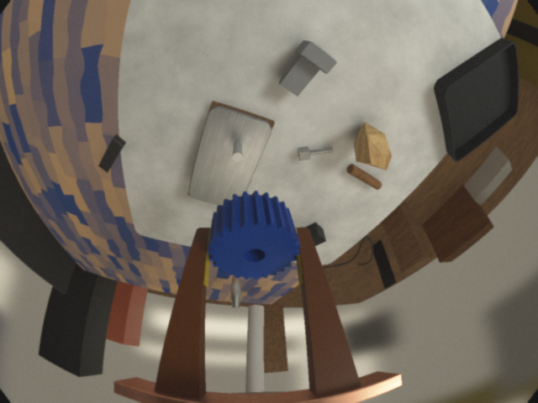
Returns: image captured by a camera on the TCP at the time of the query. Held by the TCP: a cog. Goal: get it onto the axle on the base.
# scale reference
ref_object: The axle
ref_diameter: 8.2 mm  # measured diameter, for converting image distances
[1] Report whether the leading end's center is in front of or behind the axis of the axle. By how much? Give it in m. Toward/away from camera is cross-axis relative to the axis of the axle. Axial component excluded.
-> 0.0008 m in front

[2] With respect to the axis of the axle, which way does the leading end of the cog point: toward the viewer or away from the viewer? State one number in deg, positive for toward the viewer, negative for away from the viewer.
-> -0.2
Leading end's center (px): (251, 223)
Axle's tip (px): (237, 157)
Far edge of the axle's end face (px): (237, 161)
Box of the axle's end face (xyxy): [232, 152, 242, 161]
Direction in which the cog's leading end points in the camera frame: [-0.12, -0.60, 0.79]
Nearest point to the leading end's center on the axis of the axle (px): (237, 225)
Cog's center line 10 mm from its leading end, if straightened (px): (253, 238)
